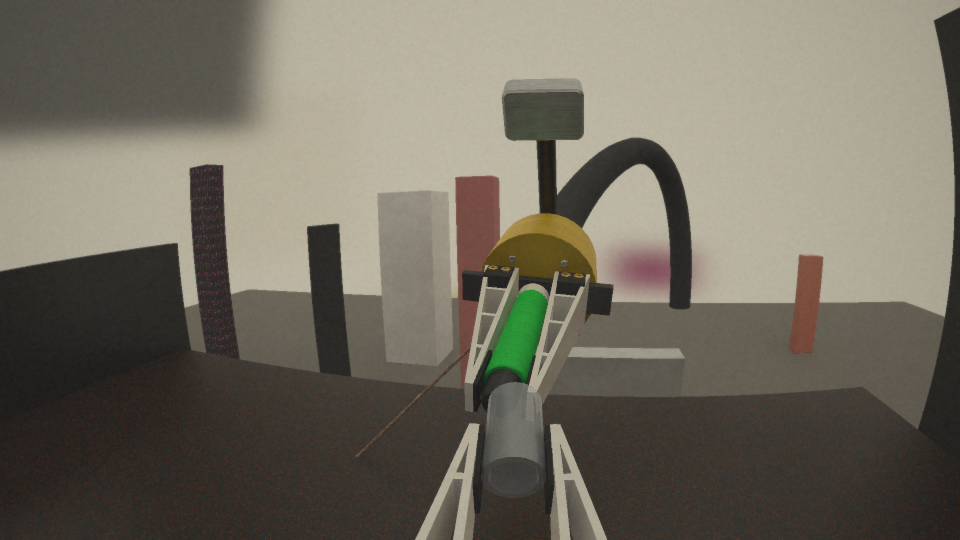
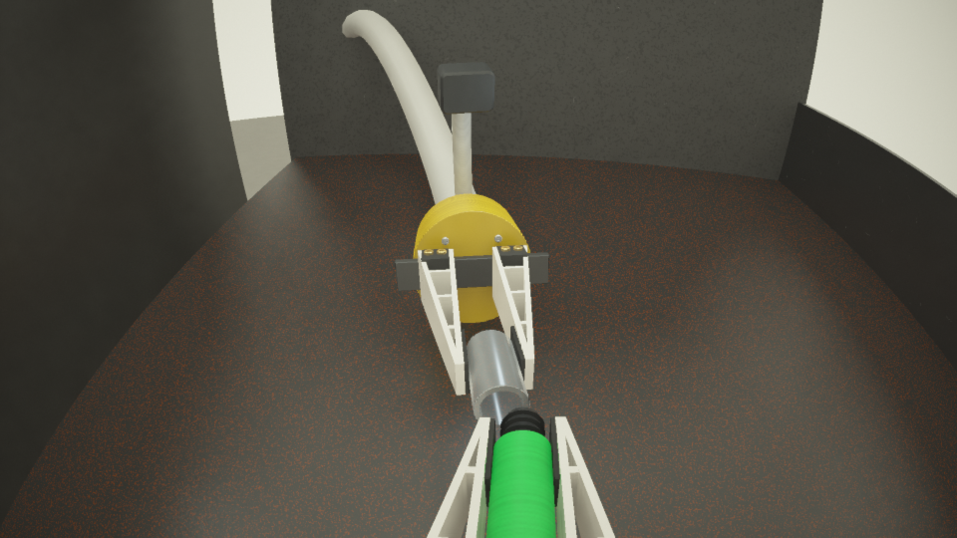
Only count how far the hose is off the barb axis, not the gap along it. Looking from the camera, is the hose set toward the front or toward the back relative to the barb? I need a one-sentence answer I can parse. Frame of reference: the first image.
It is set toward the front.
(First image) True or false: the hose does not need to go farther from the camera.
False
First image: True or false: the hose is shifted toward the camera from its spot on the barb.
True
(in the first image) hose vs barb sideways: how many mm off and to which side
7 mm, right
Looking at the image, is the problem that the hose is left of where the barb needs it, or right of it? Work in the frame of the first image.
It's right of it.
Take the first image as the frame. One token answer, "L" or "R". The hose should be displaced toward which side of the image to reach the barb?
L
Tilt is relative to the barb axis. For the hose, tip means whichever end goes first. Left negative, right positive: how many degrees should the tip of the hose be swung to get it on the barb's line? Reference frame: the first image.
10°
